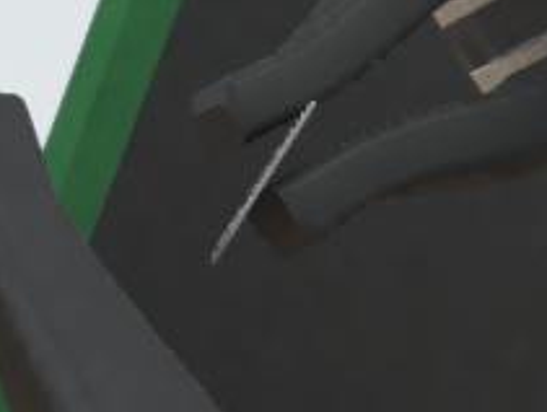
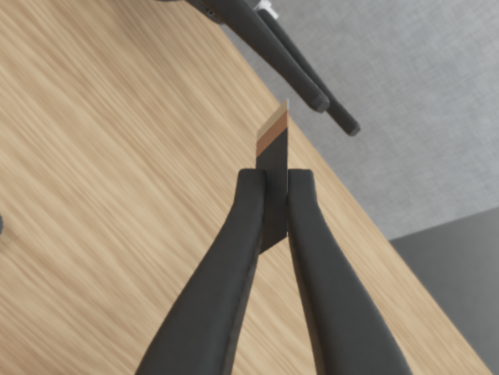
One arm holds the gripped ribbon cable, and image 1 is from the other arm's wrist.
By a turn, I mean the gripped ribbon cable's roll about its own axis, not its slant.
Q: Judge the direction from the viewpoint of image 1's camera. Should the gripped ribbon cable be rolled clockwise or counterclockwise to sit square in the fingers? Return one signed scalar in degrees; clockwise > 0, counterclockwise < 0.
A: +30
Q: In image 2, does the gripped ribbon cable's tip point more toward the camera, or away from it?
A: Away
